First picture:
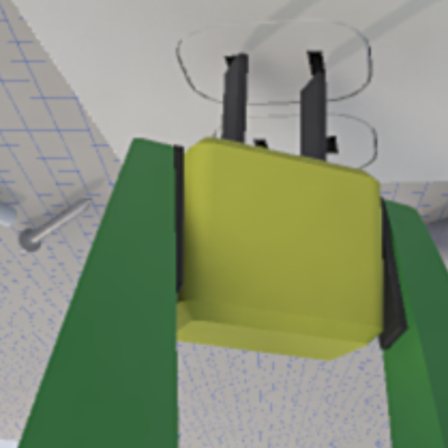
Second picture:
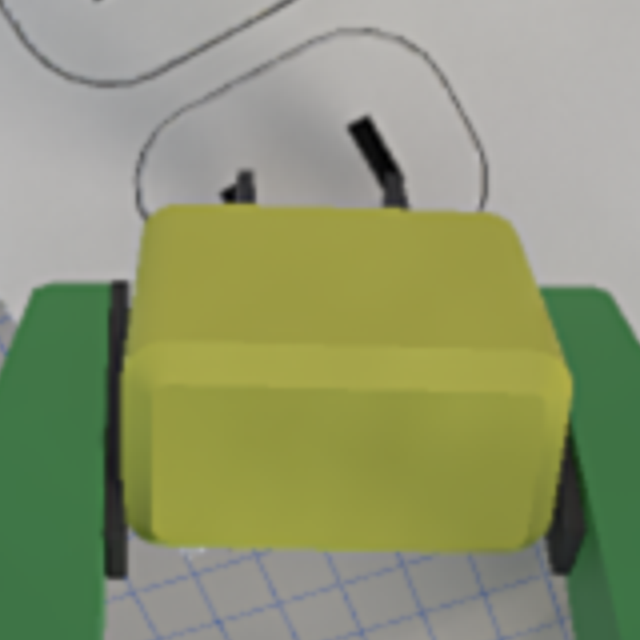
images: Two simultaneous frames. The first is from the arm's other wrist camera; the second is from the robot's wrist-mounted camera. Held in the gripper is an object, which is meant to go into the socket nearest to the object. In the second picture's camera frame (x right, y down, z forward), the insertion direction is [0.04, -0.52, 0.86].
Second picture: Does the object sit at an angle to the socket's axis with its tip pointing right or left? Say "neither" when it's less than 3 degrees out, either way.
neither

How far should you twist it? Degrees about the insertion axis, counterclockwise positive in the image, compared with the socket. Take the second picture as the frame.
+31

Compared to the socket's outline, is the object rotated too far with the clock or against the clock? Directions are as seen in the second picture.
with

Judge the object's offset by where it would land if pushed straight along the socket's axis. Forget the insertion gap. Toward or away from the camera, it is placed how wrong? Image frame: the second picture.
Too far away from the camera

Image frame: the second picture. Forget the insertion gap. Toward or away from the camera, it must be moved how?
Toward the camera
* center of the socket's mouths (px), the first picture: (275, 65)
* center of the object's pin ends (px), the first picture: (275, 71)
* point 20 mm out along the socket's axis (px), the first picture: (272, 183)
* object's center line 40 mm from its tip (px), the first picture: (268, 328)
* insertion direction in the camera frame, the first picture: [0.07, -0.93, 0.36]
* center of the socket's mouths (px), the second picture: (312, 186)
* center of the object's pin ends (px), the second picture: (317, 203)
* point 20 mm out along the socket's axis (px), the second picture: (324, 289)
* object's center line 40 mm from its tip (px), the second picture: (344, 453)
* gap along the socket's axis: 1.7 mm
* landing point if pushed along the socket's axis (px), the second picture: (316, 195)
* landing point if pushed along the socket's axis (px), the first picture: (275, 62)

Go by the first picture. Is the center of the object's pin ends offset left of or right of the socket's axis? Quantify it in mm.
left, 0.1 mm
